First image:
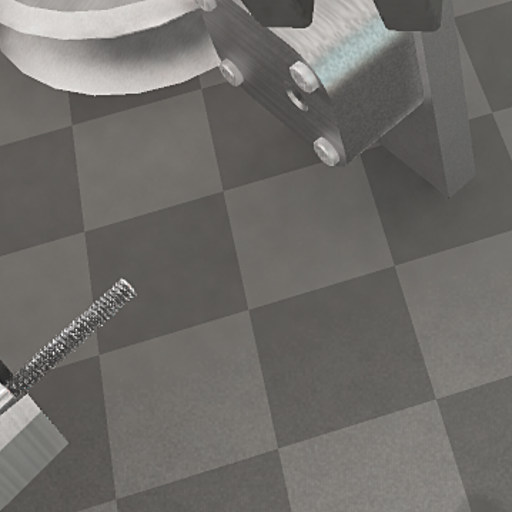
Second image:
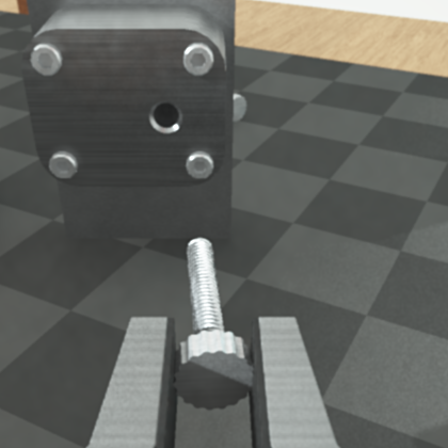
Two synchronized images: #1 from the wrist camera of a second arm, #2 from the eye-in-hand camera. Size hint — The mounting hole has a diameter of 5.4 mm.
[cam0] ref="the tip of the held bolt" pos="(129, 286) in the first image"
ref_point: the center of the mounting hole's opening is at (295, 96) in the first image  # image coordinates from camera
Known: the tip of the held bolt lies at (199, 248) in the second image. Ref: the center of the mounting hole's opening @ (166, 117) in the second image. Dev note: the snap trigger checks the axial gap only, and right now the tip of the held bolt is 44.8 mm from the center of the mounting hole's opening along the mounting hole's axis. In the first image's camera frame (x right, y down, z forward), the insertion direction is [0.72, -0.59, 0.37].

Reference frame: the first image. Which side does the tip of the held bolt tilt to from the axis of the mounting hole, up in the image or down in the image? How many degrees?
Up, 3 deg
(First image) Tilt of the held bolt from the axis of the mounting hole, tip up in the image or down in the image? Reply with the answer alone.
Up
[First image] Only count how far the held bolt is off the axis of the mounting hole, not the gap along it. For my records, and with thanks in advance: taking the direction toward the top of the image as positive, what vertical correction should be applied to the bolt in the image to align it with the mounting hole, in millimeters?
+8.3 mm
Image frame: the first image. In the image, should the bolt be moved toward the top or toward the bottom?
Top
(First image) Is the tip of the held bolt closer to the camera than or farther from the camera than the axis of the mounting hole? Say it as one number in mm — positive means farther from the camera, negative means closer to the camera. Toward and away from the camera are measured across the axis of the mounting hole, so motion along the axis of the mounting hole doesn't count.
-1.7
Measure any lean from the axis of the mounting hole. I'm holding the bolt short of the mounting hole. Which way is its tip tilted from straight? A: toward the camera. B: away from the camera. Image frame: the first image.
B
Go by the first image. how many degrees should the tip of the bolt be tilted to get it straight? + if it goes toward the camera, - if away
+3°
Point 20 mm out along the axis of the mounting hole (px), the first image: (211, 161)
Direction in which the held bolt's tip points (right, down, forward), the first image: [0.66, -0.62, 0.42]
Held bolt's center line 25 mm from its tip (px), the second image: (211, 357)
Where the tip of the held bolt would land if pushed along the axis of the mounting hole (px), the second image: (203, 133)
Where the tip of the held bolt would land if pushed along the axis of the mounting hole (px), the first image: (325, 129)
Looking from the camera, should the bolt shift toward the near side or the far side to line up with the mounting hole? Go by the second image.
Near side
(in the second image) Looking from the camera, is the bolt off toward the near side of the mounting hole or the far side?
Far side
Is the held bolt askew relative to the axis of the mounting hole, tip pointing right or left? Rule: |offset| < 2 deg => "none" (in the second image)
Left
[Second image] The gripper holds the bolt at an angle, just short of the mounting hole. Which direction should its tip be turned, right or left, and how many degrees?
Right, 4 degrees
